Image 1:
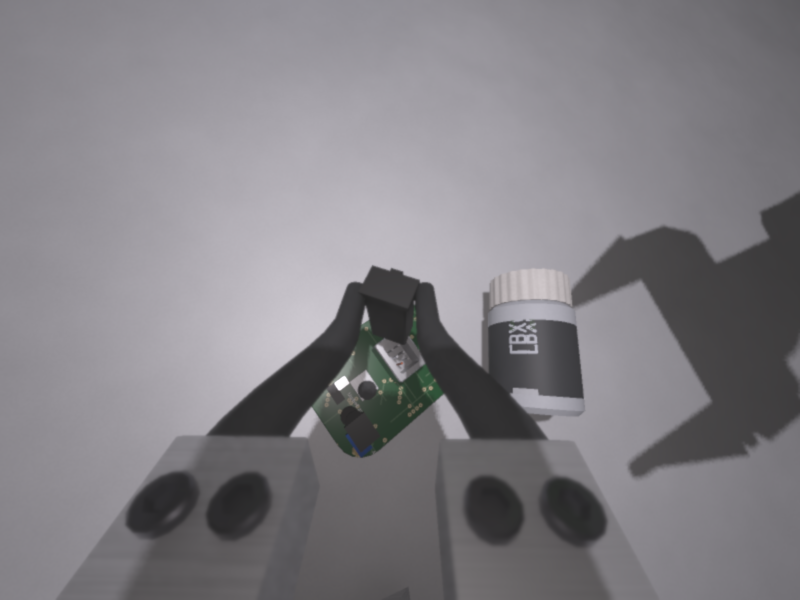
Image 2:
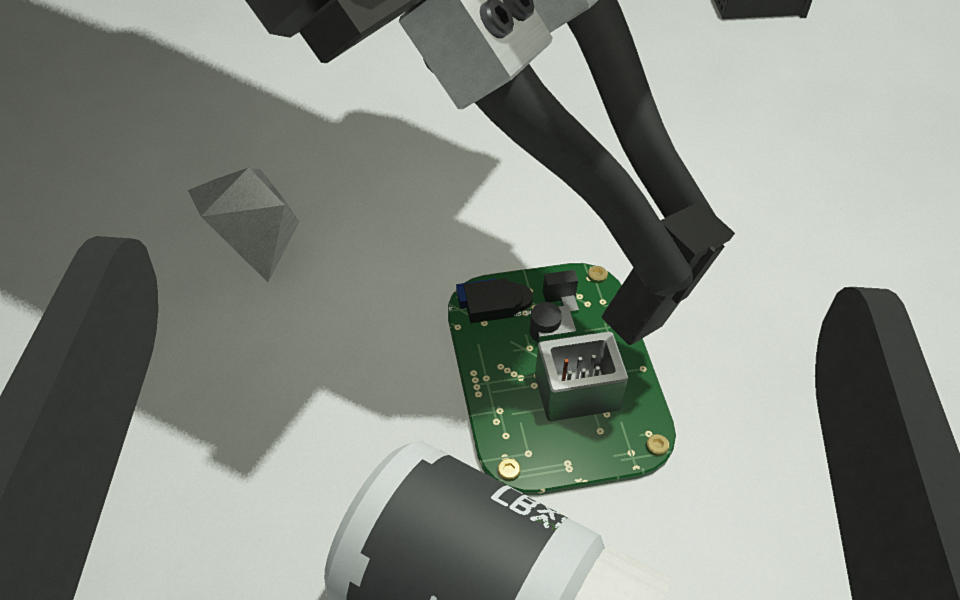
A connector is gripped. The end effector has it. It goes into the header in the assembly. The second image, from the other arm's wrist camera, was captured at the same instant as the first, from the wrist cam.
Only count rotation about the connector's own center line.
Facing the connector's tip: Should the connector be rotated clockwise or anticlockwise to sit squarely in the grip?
clockwise
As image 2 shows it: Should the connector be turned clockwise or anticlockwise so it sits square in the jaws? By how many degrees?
20° anticlockwise
